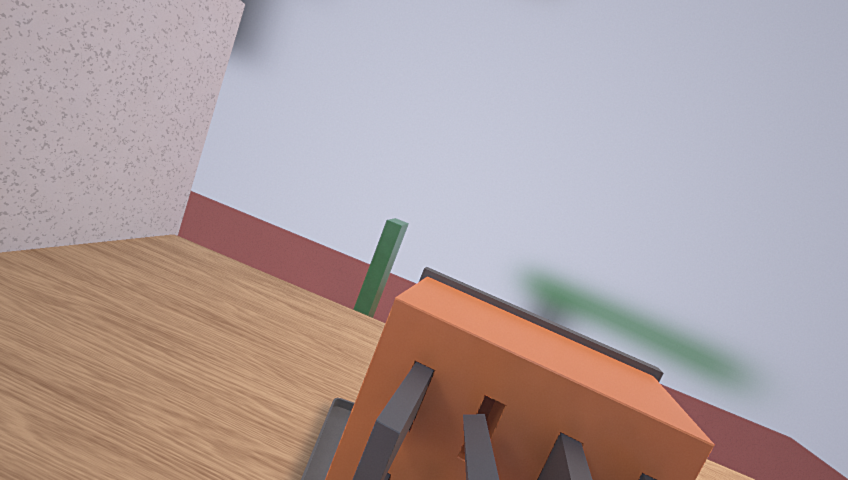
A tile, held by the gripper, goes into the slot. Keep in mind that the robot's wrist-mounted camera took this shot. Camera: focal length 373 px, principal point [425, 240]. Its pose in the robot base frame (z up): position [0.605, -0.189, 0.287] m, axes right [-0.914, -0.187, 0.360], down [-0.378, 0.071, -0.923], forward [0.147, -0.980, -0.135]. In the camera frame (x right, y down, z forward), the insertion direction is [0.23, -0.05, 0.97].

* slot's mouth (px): [481, 431]
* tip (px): [475, 453]
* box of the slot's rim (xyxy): [458, 395, 505, 467]
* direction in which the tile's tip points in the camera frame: [0.06, 0.04, 1.00]
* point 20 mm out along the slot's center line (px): [474, 475]
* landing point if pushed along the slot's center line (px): [478, 433]
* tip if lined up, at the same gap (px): [478, 451]
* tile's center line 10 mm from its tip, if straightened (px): [471, 477]
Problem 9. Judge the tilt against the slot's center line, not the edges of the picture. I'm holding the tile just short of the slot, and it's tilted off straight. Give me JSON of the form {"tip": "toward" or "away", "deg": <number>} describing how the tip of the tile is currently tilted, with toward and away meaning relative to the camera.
{"tip": "away", "deg": 7}
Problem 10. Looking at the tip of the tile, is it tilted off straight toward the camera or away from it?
Away
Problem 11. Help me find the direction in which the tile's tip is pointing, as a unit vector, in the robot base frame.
[0.07, -0.99, -0.15]
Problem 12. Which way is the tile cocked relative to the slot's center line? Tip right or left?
left
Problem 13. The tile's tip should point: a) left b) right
b
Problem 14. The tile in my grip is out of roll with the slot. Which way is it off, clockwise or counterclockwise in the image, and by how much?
Counterclockwise, by 25°.
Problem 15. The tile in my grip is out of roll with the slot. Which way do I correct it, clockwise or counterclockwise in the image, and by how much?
Clockwise, by 25°.
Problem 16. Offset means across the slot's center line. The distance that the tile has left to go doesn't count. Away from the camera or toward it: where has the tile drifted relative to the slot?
Away from it
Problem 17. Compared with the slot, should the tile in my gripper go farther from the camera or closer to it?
It should go closer to the camera.
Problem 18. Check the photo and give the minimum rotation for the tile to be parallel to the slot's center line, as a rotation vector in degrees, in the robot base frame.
[-9, 0, -7]
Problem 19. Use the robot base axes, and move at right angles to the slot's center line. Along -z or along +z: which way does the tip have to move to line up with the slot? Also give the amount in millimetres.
0.9 mm +z
